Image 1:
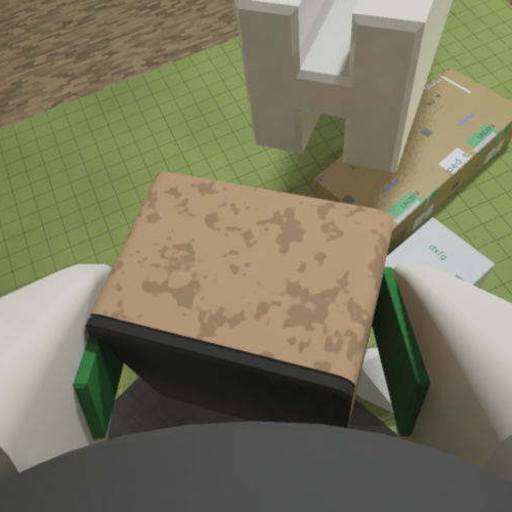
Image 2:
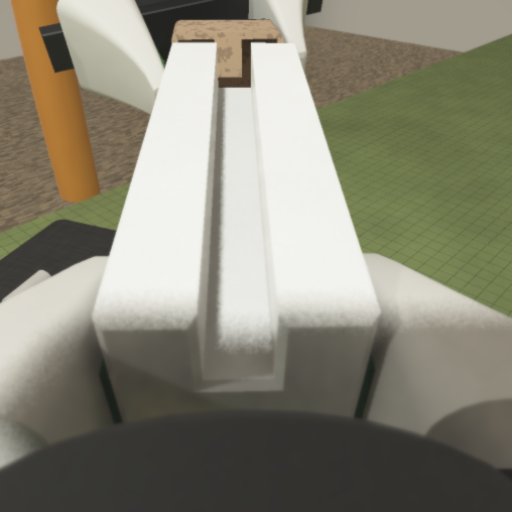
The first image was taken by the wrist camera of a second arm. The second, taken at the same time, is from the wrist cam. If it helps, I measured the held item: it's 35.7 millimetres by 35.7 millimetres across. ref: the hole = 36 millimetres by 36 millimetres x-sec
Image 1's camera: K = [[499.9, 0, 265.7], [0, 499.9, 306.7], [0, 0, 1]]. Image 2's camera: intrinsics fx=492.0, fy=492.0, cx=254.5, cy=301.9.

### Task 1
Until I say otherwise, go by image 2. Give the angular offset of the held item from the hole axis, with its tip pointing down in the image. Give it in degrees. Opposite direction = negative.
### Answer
-5
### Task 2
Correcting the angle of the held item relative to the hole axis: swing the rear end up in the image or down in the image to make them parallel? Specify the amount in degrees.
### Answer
5° up
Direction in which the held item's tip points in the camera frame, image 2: [-0.04, -0.68, 0.73]
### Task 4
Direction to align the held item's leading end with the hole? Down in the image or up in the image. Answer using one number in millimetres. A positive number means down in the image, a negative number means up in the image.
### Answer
6.0
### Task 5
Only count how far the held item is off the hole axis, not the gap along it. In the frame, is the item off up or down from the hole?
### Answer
up
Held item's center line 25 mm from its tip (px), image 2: [235, 136]
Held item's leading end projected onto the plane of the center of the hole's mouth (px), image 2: [229, 75]
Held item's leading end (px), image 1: [321, 98]
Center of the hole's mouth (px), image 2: [229, 91]
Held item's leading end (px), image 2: [234, 102]
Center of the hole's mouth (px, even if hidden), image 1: [278, 254]
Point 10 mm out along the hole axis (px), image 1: [292, 213]
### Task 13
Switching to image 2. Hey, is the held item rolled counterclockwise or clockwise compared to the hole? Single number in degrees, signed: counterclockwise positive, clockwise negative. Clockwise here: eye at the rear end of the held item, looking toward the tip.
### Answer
0
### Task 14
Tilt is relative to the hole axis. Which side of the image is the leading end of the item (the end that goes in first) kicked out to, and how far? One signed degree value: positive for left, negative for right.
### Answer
-3°
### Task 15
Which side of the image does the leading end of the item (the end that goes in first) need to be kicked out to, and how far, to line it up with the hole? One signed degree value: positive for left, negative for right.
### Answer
3°
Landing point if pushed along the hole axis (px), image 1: [274, 238]
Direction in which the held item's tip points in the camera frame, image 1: [-0.35, 0.83, -0.43]
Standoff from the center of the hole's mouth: 35.2 mm
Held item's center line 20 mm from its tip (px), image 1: [348, 41]
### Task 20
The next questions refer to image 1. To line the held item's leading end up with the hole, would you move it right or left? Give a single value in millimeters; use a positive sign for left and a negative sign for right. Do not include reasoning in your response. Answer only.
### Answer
-1.7
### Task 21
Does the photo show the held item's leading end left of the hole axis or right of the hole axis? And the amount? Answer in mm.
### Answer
1.7 mm left
